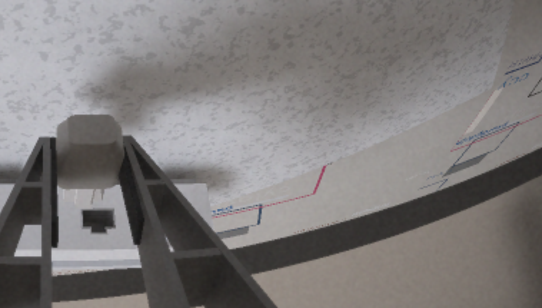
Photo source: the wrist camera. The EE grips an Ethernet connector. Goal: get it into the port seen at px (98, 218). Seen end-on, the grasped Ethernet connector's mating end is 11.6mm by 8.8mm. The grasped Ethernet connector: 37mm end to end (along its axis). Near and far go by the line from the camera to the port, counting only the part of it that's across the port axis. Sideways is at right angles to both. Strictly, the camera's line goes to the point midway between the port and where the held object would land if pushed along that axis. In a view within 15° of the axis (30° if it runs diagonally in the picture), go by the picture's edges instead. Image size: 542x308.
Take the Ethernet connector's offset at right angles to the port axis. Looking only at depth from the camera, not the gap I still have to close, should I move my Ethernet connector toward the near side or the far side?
Toward the far side.
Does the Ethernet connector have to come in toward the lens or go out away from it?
out
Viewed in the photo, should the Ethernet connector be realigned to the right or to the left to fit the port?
Right
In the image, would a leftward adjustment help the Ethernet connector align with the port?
No
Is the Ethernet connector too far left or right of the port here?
left
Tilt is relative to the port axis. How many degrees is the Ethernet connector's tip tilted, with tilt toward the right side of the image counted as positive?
3°
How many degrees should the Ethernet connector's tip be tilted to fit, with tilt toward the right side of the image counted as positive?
-3°
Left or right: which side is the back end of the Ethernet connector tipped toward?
Left
